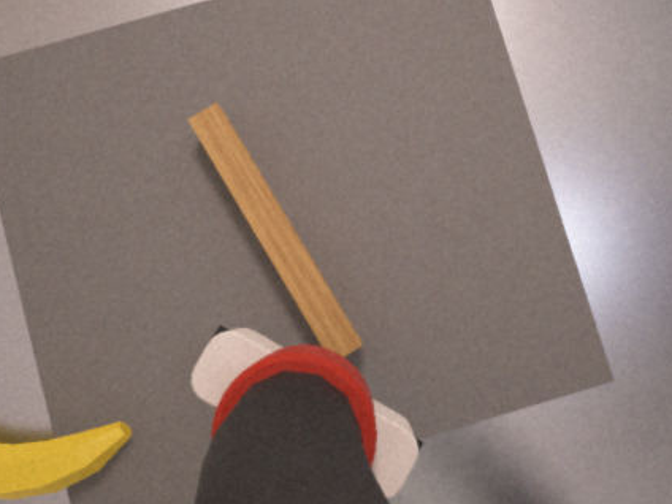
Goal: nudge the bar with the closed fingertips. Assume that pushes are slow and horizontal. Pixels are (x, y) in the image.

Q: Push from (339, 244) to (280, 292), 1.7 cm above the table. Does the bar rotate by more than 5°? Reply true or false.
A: true
